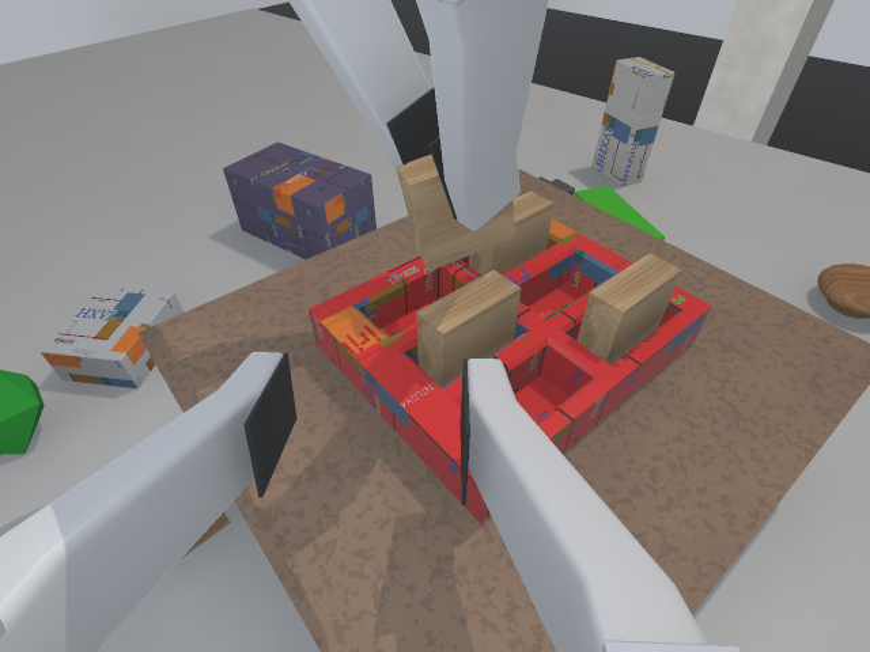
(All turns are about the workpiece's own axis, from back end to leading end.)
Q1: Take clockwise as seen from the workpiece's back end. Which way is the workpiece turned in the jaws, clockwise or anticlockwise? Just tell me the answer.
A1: Clockwise

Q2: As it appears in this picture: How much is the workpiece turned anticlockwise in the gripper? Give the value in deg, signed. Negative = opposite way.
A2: -18

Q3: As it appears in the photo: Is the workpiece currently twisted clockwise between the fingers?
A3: Yes

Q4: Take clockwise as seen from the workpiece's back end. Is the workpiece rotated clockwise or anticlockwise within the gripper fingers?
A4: Clockwise

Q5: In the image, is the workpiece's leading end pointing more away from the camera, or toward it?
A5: Away
